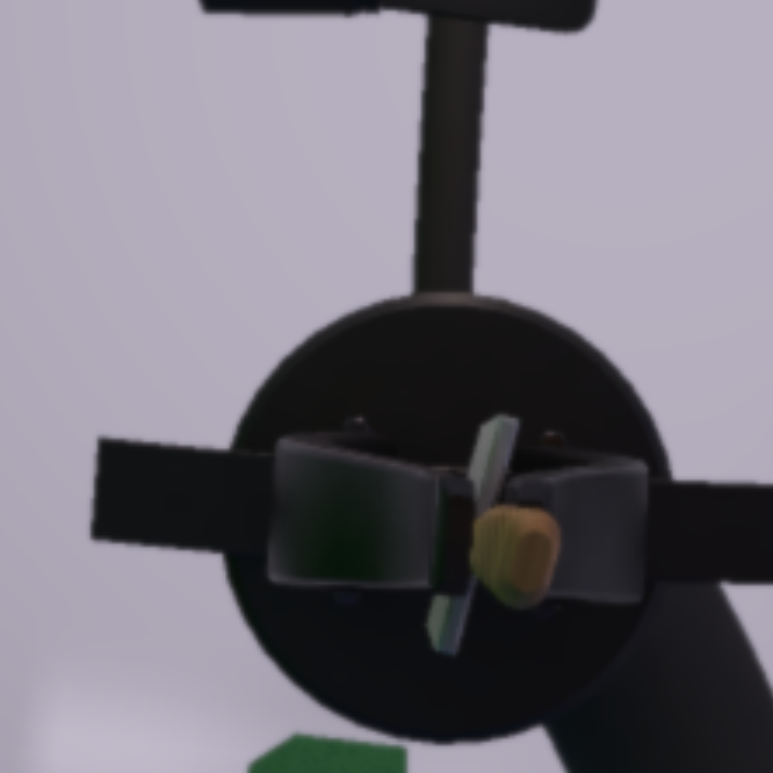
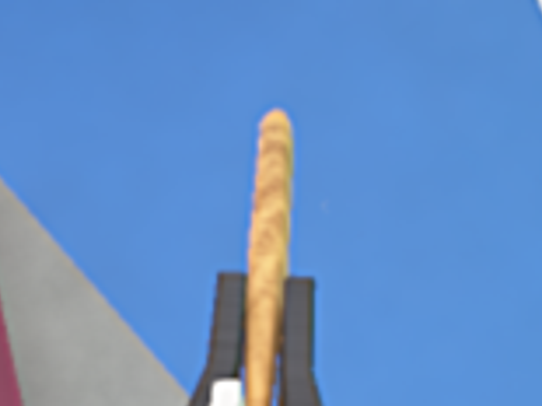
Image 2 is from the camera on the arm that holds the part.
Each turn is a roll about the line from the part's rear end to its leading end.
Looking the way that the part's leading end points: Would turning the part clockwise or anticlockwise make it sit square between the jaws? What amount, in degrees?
12.0° clockwise
